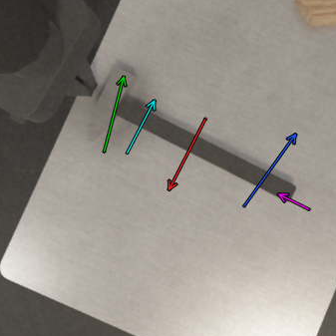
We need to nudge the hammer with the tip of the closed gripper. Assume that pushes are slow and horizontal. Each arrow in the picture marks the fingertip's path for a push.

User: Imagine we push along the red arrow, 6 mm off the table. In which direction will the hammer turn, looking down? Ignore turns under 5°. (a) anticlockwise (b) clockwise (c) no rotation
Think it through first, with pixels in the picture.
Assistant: The push goes from (205, 118) to (169, 189).
In the picture, it goes mostly down.
The center of mass is at (125, 107).
The push's line passes right of the center of mass.
Pushing down, right of the center of mass, turns it clockwise.
Answer: b
